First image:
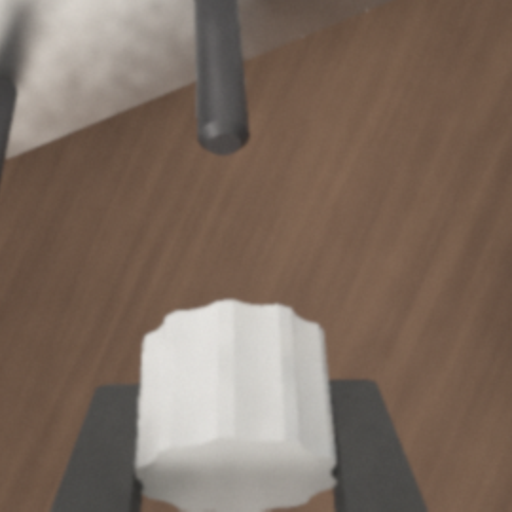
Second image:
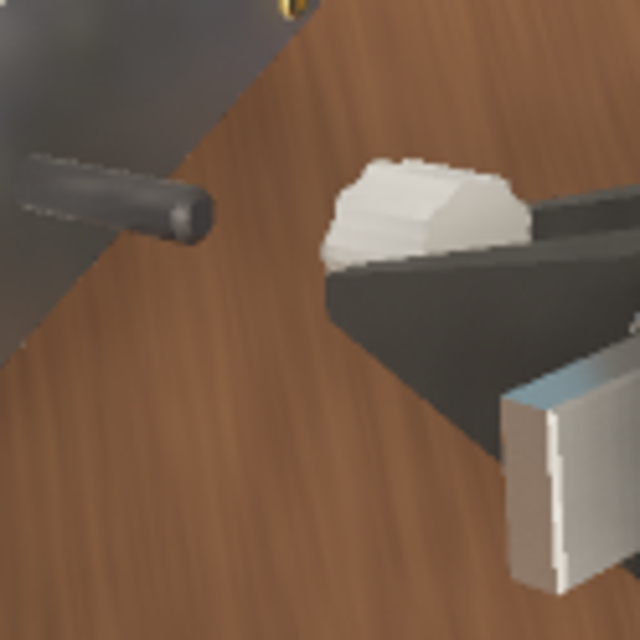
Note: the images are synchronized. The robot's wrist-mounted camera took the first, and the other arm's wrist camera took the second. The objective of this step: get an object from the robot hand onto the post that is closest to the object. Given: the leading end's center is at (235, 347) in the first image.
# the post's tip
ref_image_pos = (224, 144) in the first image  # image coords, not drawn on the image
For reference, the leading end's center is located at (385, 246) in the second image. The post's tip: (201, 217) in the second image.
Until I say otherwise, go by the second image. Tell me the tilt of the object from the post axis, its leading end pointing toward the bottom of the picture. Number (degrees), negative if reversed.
-1

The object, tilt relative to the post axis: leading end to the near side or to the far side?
Far side

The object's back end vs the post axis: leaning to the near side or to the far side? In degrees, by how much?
2° to the near side

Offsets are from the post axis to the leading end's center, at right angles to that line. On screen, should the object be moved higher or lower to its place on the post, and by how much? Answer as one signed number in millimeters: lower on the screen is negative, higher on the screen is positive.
-1 mm

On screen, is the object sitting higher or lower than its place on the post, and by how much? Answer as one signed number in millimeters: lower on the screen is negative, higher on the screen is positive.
+1 mm
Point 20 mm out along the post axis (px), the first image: (231, 276)
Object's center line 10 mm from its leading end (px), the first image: (236, 443)
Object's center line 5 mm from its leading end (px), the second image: (418, 254)
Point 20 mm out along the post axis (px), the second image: (324, 243)
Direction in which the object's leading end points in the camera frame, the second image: [-0.60, -0.10, 0.80]
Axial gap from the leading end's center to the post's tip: 29 mm
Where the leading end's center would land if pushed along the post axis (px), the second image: (200, 208)
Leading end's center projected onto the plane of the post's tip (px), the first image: (223, 139)

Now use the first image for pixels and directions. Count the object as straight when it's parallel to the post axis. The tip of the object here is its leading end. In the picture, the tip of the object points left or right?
right

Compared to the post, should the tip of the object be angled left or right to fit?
Left.
